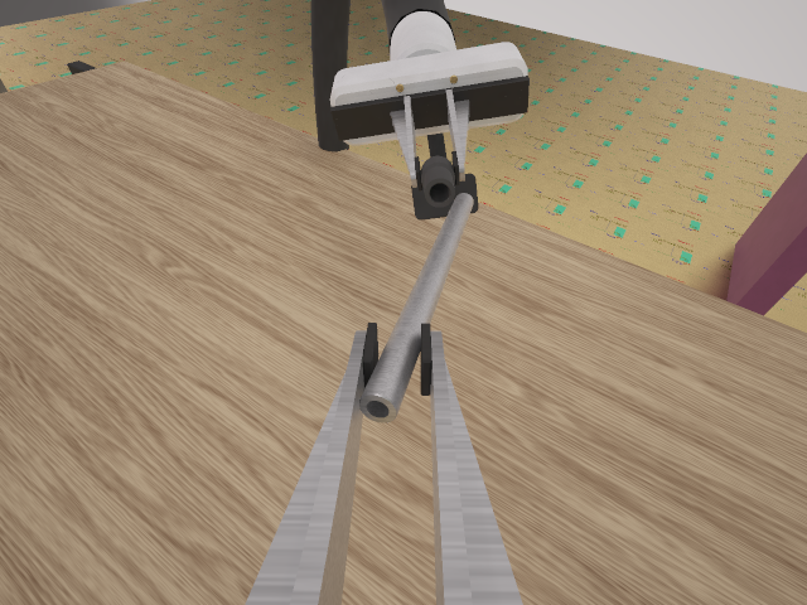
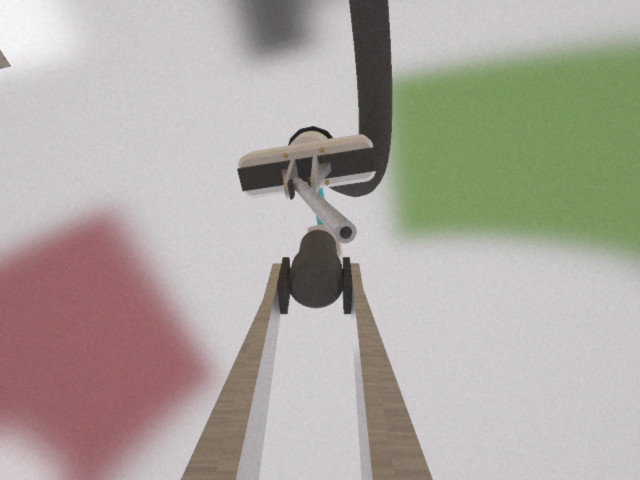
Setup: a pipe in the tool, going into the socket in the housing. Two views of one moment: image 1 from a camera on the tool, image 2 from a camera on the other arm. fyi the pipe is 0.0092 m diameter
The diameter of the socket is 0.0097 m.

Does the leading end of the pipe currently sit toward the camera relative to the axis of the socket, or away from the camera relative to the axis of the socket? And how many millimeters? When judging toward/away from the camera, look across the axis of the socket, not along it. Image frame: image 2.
toward, 5 mm
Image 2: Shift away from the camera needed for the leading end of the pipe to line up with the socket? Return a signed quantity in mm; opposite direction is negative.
5
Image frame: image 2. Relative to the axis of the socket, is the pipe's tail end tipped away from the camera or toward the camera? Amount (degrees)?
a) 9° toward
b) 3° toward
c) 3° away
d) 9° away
c
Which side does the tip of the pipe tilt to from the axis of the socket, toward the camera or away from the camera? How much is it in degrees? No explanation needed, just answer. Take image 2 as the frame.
toward, 3°
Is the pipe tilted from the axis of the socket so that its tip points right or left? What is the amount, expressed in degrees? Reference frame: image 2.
right, 13°
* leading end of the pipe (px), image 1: (464, 202)
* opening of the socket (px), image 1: (439, 193)
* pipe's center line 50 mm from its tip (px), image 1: (445, 246)
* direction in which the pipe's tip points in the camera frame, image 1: [0.24, -0.52, 0.82]
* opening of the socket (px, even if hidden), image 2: (318, 246)
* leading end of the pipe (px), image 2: (345, 232)
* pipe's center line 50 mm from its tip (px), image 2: (320, 206)
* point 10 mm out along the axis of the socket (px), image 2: (318, 237)
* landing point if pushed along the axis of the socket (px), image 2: (346, 233)
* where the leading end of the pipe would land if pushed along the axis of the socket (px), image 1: (463, 201)
